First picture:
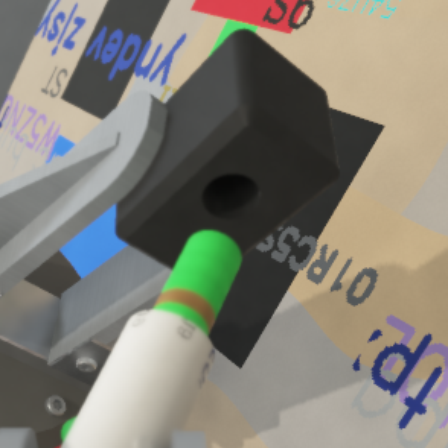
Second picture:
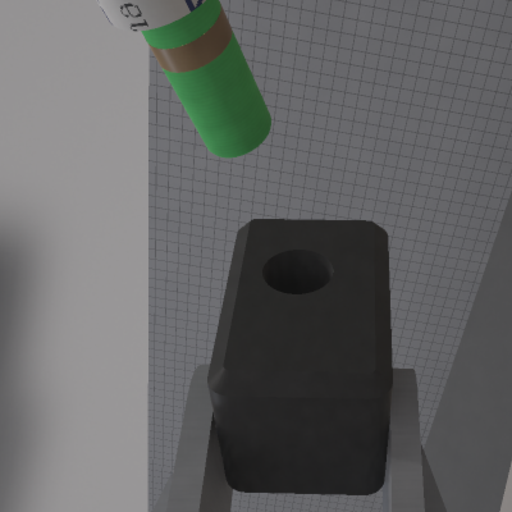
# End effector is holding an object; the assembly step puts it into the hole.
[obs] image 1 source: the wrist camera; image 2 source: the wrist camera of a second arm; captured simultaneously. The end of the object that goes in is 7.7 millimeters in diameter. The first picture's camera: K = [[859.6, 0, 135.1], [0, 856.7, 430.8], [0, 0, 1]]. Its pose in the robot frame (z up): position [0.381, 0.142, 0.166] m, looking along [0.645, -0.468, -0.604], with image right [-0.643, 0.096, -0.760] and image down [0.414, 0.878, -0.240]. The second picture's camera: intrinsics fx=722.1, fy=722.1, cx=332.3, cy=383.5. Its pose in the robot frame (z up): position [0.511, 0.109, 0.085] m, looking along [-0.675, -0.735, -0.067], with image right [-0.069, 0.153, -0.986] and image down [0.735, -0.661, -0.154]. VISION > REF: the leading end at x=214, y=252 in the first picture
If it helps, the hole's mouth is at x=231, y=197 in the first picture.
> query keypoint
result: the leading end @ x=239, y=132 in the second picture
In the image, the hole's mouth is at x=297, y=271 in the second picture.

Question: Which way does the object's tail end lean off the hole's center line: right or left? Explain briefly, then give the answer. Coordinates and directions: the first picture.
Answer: Leading end at x=214, y=252
30 mm back along its center line: x=130, y=424
If it were straight, that would be at x=221, y=438
The difference has a component of 91.0 px left
At about 8.65 px/mm, that's 91.0 / 8.65 = 10.5 mm
Its tail end leans asin(10.5 / 30) = 20° that way, so its leading end points right
=> left
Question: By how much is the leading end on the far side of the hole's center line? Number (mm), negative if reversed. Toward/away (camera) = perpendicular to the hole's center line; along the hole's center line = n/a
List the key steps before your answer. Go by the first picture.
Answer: The first picture: leading end at x=214, y=252, hole at x=231, y=197
The second picture: leading end at x=239, y=132, hole at x=297, y=271
Let g be the gap along the axis, d the offset away from the first picture's camera, and s the offset to the right in the first picture
s ≈ -2.6 mm
In the first picture it looks 6.9 mm out along the axis: 0.66 g + 0.75 d + 0.01 s = 6.9
In the second picture it looks 15.0 mm out along the axis: 0.78 g - 0.48 d + 0.39 s = 15.0
Solving: g = 17.0 mm, d = -5.7 mm
=> -5.7
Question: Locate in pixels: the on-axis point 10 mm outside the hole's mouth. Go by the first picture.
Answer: x=233, y=244
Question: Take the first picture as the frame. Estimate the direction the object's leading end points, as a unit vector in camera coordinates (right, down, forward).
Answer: [0.37, -0.78, 0.50]
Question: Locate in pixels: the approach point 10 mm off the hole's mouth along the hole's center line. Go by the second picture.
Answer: x=294, y=201
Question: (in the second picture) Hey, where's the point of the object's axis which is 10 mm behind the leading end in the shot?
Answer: x=199, y=53
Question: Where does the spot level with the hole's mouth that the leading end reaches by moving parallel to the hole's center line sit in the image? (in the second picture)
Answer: x=252, y=259
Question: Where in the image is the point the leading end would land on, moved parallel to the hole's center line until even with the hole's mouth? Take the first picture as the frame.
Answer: x=211, y=168
